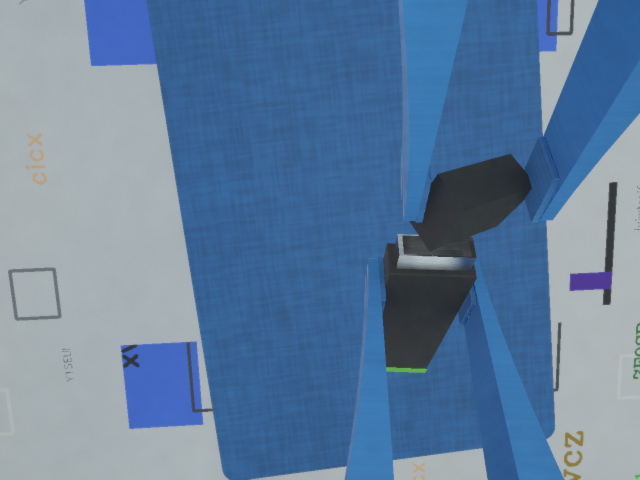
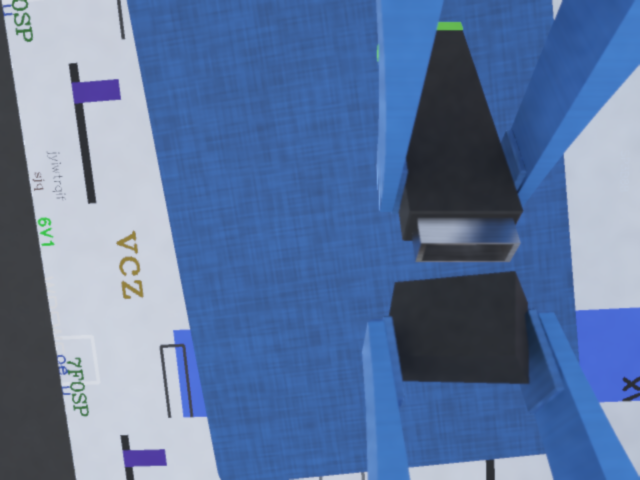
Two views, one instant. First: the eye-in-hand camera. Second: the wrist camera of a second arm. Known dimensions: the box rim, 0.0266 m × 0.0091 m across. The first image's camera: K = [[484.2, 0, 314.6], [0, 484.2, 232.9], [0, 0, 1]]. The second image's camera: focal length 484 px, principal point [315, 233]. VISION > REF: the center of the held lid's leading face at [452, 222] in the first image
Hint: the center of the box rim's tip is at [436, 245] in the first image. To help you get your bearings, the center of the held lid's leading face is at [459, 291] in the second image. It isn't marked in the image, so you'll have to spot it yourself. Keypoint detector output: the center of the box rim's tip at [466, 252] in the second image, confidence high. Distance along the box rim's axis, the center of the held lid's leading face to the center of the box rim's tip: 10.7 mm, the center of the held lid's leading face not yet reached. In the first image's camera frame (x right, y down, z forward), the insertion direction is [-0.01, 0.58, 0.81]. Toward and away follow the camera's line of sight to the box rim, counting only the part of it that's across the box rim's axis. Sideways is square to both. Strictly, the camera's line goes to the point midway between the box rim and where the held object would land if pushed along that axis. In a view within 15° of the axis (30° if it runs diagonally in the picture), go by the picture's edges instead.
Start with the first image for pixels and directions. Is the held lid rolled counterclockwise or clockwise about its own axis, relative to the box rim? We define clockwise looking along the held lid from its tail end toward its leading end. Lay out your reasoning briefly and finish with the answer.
Across its leading end, its midline runs from [441, 206] to [464, 238]
Matched to the box rim, that would run from [450, 206] to [455, 239]
So it's rolled about 30° counterclockwise
So: counterclockwise

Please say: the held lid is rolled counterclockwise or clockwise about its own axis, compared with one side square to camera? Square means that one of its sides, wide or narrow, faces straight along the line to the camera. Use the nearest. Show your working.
Across its leading end, its midline runs from [441, 206] to [464, 238]
Square to the camera, that would run from [436, 209] to [469, 235]
So it's rolled about 22° clockwise
So: clockwise

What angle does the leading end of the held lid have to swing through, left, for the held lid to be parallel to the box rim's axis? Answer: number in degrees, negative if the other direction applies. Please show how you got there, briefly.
Leading end at [452, 222]
20 mm back along its center line: [485, 185]
If it were straight, that would be at [468, 182]
The difference has a component of 16.1 px right
At about 3.44 px/mm, that's 16.1 / 3.44 = 4.7 mm
Its tail end leans asin(4.7 / 20) = 14° that way, so its leading end points left
So: -14

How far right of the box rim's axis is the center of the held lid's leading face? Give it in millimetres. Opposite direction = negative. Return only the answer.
2.2

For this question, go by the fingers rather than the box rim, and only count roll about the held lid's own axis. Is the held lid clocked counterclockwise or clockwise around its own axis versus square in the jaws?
counterclockwise
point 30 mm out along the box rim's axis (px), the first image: [458, 189]
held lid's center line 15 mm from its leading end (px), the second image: [455, 341]
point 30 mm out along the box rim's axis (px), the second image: [490, 356]
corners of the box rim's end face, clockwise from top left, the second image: [421, 243], [520, 243], [509, 261], [415, 261]
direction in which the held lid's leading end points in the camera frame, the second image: [0.25, -0.76, 0.60]
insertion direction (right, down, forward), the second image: [0.00, -0.80, 0.60]
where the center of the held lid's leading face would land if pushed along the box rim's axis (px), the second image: [452, 257]
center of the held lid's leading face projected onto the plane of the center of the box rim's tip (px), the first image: [445, 240]

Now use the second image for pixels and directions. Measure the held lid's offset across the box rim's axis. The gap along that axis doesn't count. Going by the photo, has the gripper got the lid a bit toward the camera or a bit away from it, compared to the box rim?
A bit away from the camera, 1.0 mm.

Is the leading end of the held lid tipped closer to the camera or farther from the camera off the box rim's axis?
farther

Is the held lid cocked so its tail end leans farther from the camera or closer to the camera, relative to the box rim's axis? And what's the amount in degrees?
6 degrees closer
